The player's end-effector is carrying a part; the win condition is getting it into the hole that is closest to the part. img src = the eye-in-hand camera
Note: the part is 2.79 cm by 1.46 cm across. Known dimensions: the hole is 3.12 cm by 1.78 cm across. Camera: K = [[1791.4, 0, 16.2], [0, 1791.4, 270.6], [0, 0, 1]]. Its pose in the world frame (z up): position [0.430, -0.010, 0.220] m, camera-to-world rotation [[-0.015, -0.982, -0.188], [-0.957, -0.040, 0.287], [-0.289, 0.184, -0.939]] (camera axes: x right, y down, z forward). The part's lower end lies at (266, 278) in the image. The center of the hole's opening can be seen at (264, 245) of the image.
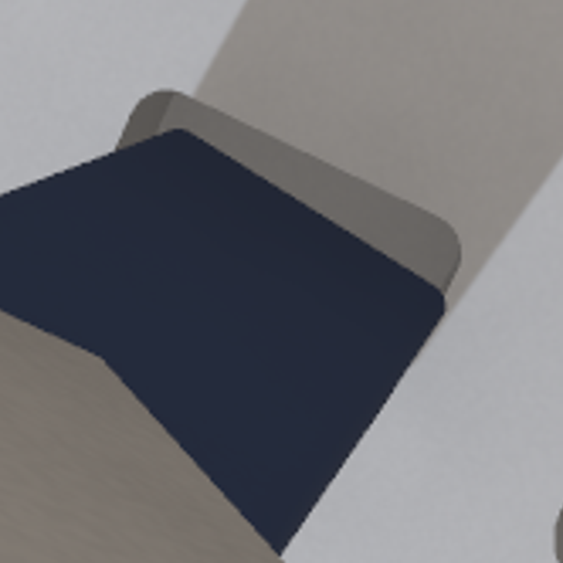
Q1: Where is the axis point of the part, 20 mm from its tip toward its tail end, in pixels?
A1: (205, 327)
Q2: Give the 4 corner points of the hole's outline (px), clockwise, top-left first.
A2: (147, 76), (476, 234), (381, 415), (66, 255)
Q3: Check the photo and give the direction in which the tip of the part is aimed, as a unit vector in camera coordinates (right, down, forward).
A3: [0.36, -0.18, 0.92]
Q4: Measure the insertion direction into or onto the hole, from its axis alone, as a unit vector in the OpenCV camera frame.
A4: [0.29, -0.18, 0.94]
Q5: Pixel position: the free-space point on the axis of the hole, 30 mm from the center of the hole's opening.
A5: (197, 316)
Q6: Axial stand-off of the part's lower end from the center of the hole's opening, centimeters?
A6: Unclear when looking along the axis: roughly 0 to 1.6 cm. A side view would help.
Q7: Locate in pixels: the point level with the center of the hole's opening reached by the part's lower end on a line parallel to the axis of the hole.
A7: (274, 269)
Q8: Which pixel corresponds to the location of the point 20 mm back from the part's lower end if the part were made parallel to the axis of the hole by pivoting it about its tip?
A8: (224, 328)
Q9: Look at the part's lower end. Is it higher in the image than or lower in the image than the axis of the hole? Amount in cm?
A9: Lower, 0.2 cm
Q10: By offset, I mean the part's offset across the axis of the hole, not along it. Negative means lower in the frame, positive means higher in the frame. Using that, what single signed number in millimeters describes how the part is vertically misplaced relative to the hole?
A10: -2 mm
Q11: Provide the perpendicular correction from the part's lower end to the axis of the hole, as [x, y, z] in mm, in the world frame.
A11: [2.1, 0.9, 0.0]
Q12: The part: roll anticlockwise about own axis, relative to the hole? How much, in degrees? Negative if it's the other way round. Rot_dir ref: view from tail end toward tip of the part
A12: -5
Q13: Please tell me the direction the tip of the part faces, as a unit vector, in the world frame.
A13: [0.00, -0.07, -1.00]
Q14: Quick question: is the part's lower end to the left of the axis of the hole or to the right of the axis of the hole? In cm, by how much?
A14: Right, 0.1 cm
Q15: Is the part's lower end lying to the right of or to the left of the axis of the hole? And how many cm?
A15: Right, 0.1 cm
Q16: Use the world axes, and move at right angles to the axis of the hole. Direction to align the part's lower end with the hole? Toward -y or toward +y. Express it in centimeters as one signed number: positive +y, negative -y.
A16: 0.1
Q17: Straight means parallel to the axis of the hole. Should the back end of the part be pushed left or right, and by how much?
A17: Right, 4°
